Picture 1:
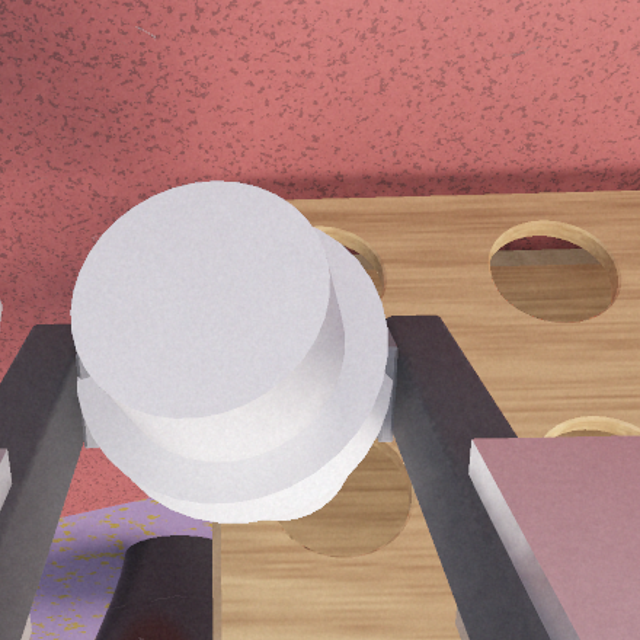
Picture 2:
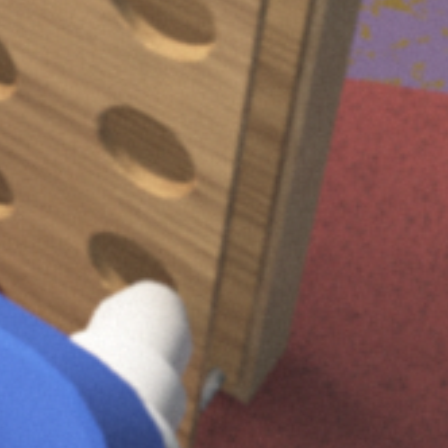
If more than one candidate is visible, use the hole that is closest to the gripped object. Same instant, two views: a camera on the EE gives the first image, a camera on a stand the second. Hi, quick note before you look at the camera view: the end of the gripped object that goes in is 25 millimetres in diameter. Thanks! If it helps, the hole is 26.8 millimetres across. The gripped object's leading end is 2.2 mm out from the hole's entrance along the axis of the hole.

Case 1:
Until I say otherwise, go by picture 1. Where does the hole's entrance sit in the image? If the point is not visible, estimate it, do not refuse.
x=339, y=486
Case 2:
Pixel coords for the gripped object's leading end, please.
x=290, y=468
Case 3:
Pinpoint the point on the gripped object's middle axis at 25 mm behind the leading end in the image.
x=265, y=421
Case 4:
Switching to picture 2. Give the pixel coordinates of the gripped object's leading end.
x=157, y=305
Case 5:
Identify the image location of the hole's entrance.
x=131, y=273
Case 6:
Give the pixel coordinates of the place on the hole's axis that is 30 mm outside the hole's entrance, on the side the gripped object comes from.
x=64, y=359
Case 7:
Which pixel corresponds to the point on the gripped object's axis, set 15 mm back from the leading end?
x=136, y=348
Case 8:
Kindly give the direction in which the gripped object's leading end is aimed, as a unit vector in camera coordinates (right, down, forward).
[0.39, -0.54, 0.74]
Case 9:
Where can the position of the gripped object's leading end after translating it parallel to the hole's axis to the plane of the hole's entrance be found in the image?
x=161, y=298
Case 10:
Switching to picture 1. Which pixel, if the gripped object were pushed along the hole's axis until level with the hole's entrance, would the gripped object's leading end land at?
x=289, y=473
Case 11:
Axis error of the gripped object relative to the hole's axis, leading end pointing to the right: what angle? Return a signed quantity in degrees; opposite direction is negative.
10
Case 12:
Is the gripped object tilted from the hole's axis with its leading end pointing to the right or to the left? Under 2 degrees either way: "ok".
right
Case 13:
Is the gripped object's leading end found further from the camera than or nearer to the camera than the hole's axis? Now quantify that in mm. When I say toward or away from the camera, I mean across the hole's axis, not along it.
1.2 mm further
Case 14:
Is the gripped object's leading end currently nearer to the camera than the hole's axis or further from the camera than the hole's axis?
further
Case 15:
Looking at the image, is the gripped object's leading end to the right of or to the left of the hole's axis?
left
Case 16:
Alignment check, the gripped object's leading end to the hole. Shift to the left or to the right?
right
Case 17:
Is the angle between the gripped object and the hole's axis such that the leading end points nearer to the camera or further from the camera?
further
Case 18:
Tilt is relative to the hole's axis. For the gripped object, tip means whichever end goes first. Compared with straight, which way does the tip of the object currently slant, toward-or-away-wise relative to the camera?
Away from the camera
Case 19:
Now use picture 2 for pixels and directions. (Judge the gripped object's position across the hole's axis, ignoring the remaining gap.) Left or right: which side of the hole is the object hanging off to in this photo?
right
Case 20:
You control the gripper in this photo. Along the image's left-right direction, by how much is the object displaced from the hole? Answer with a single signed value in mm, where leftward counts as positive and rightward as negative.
-9.6 mm
